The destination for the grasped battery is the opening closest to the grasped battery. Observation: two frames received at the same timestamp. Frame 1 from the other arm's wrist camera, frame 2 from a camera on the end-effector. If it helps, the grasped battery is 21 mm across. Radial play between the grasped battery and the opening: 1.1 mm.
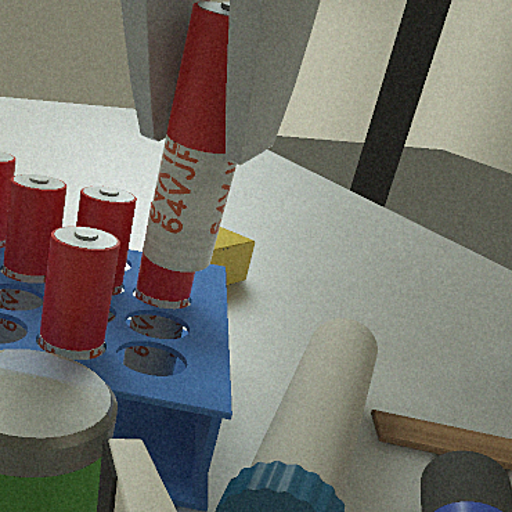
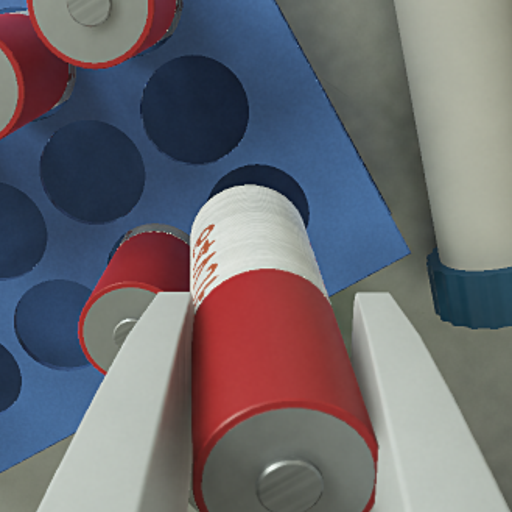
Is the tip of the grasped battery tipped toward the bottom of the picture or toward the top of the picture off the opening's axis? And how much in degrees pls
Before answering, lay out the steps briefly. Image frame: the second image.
Tip at [248, 239]
50 mm back along its center line: [272, 384]
If it were straight, that would be at [237, 353]
The difference has a component of 32.2 px toward the bottom of the picture
At about 7.07 px/mm, that's 32.2 / 7.07 = 4.6 mm
Its rear end leans asin(4.6 / 50) = 5° that way, so its tip points toward the top of the picture
Answer: 5 degrees up
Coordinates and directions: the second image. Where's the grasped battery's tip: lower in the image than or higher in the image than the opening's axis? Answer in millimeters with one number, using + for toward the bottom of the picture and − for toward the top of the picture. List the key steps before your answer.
Tip at [248, 239], opening at [257, 216]
Gap along the axis ≈ 33.7 mm
Pushed straight in, it lands at [252, 195]
Its miss has a component of 20.9 px toward the top of the picture
Scale that way ≈ 4.43 px/mm
Offset = 20.9 / 4.43 = 4.7 mm
Answer: -4.7
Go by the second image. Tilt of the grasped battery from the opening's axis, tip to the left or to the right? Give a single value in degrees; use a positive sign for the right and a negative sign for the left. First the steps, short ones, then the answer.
Tip at [248, 239]
50 mm back along its center line: [272, 384]
If it were straight, that would be at [237, 353]
The difference has a component of 35.0 px to the right
At about 7.79 px/mm, that's 35.0 / 7.79 = 4.5 mm
Its rear end leans asin(4.5 / 50) = 5° that way, so its tip points to the left
Answer: -5
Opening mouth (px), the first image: [151, 357]
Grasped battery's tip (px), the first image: [176, 255]
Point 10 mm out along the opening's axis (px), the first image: [157, 330]
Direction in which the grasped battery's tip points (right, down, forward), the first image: [-0.15, 0.82, 0.55]
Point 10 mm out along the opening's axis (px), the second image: [256, 228]
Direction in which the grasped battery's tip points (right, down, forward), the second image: [-0.07, -0.44, 0.89]
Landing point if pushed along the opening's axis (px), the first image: [157, 352]
